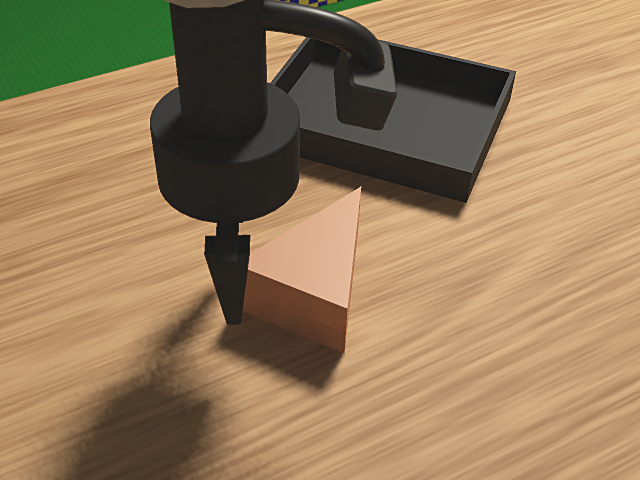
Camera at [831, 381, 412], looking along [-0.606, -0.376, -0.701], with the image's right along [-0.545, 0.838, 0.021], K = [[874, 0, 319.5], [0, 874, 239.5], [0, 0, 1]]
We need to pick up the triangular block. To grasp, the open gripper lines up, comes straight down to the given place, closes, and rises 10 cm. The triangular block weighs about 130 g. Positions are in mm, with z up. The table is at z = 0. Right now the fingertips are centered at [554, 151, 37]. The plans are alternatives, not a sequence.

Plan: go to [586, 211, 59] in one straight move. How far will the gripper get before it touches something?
All the way

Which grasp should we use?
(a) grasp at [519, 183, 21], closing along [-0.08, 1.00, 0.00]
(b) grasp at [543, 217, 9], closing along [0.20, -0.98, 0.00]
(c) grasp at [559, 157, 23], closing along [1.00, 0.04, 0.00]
(a)

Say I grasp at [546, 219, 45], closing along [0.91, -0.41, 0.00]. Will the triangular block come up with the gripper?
No.

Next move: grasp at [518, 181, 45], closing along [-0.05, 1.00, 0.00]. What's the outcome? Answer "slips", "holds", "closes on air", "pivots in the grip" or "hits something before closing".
closes on air

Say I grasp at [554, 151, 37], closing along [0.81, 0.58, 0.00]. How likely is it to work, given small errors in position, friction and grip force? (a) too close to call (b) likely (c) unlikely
a

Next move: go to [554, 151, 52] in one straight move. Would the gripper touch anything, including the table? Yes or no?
No
